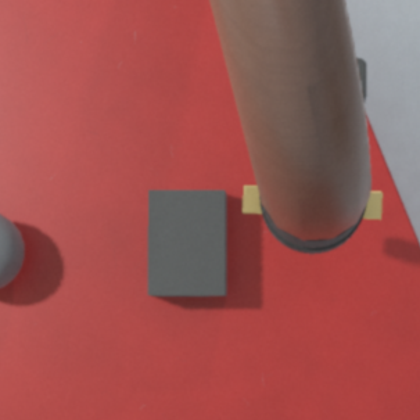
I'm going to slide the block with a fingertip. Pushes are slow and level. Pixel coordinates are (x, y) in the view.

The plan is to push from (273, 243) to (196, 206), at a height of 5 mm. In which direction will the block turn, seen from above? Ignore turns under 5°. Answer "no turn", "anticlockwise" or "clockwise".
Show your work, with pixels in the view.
In the view, it goes mostly left.
The center of mass is at (187, 243).
The push's line passes above the center of mass.
Pushing left, above the center of mass, turns it counterclockwise.
Answer: anticlockwise
